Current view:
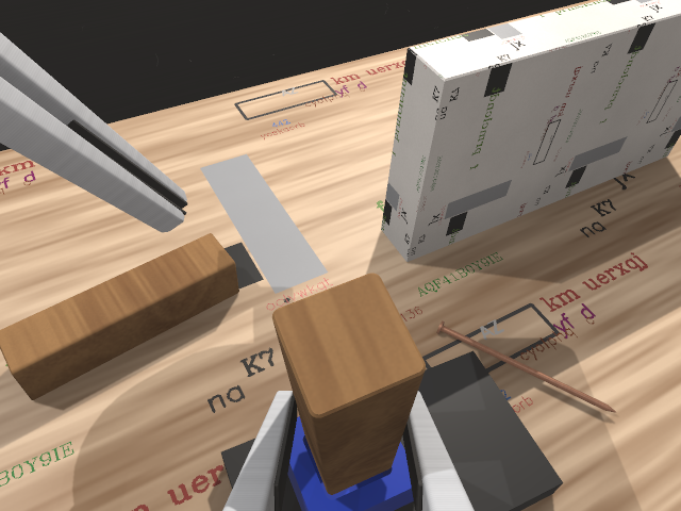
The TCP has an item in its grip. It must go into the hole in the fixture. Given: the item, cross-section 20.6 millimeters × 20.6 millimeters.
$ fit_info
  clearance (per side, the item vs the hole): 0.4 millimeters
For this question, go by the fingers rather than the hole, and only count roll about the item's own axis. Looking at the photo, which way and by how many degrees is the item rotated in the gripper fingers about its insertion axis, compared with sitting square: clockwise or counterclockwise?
counterclockwise, 23°
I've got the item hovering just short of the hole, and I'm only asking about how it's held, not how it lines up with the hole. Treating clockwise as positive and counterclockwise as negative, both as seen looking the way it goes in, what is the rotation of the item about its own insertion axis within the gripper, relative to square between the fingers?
-23°
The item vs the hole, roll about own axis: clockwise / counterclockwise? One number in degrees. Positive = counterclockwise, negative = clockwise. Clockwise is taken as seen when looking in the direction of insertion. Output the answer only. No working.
-1
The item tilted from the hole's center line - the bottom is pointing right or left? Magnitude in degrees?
right, 2°
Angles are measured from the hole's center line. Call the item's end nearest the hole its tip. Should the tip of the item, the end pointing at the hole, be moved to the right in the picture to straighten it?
No
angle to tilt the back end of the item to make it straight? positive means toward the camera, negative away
-11°
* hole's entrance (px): (346, 453)
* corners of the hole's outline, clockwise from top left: (300, 436), (363, 410), (394, 472), (328, 502)
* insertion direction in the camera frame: [-0.06, 0.65, 0.75]
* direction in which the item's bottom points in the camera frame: [0.00, 0.51, 0.86]
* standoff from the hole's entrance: 4 mm
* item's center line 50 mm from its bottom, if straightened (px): (360, 361)
